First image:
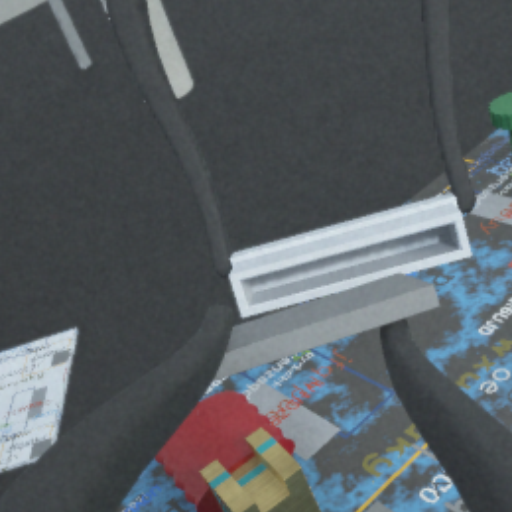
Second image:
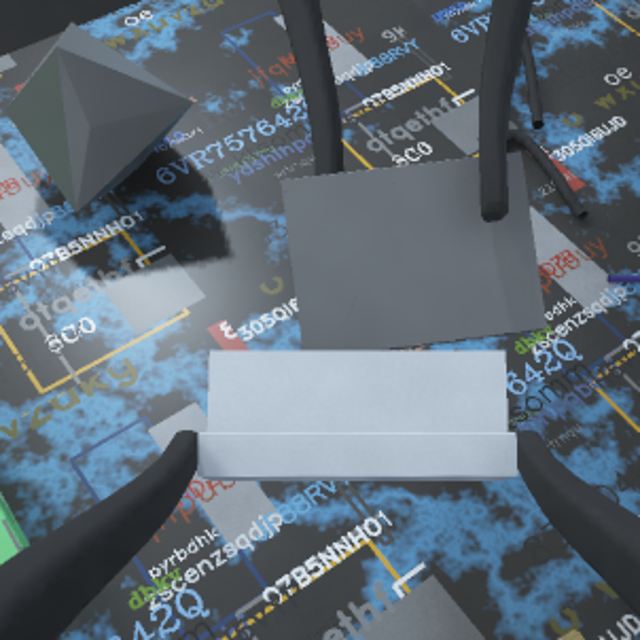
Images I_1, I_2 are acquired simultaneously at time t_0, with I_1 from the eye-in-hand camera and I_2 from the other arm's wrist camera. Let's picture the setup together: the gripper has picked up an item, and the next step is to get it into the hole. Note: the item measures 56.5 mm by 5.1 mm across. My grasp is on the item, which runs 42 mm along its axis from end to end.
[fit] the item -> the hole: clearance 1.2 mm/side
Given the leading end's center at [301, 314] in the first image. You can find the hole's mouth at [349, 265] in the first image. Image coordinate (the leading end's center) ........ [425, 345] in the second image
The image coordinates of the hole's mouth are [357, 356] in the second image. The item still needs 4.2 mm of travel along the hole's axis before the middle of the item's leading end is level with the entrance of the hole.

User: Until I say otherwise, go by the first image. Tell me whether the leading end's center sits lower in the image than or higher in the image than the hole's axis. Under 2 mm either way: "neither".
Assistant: lower

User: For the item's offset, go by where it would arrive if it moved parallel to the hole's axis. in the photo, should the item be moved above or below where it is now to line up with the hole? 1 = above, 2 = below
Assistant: 1

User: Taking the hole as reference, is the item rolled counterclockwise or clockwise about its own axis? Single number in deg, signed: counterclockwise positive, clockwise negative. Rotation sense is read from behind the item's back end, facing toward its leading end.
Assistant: 2

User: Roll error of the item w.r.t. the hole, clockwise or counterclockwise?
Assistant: counterclockwise

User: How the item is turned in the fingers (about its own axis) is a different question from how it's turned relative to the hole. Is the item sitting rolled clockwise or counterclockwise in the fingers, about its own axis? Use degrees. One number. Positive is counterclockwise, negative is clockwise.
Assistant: 21

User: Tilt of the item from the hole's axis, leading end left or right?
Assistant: left

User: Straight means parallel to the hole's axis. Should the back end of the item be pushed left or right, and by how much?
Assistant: Left, 5°

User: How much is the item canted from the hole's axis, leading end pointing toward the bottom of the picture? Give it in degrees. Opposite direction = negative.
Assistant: 9

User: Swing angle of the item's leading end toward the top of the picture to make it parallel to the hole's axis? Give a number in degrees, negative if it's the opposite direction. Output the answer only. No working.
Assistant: 9
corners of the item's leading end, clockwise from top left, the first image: [196, 338], [399, 272], [404, 290], [202, 357]
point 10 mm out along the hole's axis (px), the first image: [350, 273]
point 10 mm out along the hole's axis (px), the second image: [357, 312]
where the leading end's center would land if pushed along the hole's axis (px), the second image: [425, 363]
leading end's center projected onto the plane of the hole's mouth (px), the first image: [301, 310]
